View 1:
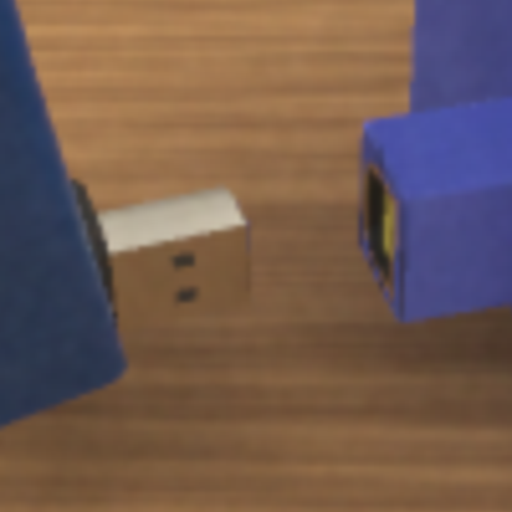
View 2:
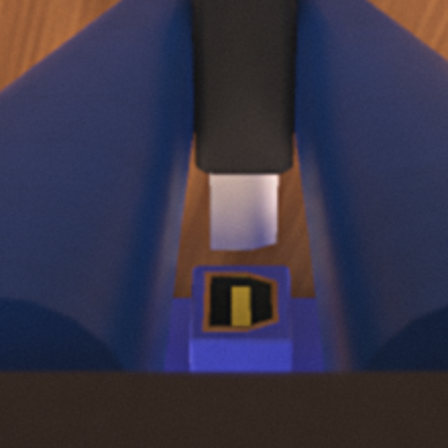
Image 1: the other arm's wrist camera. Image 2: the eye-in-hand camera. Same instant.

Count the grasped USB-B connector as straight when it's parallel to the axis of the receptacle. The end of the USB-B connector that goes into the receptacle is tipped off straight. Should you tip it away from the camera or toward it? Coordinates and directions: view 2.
away
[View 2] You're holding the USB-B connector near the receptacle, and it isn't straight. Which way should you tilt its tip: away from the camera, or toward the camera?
away
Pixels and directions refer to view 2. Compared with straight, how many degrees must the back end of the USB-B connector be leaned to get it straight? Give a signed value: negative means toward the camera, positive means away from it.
-3.2°
